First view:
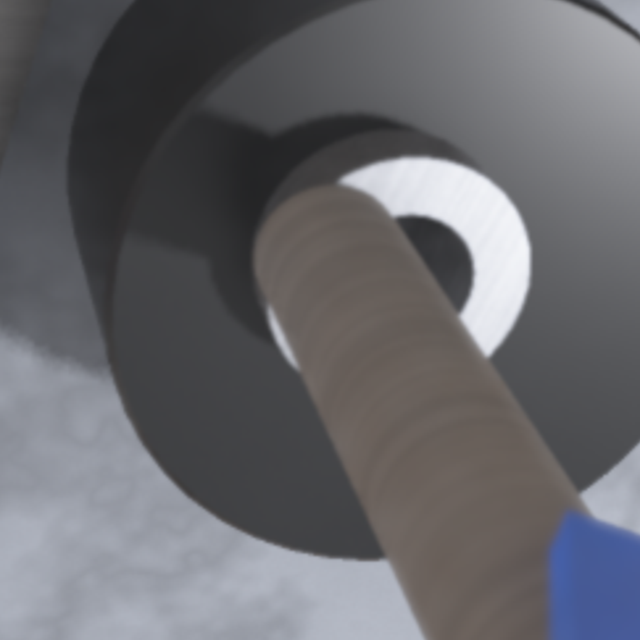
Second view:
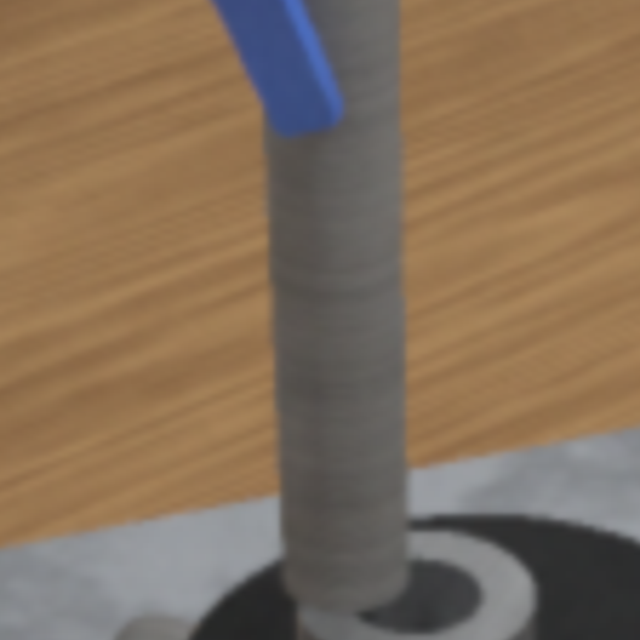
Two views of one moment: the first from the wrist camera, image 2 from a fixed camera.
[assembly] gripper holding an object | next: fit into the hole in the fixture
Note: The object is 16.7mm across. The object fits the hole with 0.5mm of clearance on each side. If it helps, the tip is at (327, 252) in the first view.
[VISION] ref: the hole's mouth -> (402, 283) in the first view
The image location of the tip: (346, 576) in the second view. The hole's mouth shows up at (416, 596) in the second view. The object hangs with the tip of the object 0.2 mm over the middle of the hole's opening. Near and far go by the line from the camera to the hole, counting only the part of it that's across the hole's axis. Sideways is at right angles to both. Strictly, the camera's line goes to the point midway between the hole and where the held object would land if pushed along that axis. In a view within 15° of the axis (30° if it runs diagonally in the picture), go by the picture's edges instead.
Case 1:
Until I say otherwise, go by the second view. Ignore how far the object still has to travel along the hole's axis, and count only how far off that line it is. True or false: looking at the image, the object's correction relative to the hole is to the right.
True
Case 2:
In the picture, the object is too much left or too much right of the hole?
Too much left
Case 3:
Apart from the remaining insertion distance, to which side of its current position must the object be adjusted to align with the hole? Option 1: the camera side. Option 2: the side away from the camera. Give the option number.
1
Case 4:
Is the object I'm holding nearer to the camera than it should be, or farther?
It's farther than it should be.
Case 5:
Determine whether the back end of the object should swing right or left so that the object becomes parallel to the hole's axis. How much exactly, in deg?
0°
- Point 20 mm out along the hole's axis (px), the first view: (454, 365)
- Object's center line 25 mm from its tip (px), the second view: (341, 417)
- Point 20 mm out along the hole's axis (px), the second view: (413, 468)
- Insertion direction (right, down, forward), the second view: [-0.04, 0.82, 0.58]
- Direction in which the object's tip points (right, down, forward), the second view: [-0.05, 0.81, 0.58]
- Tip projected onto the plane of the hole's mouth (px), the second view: (346, 577)
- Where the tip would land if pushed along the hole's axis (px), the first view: (327, 251)
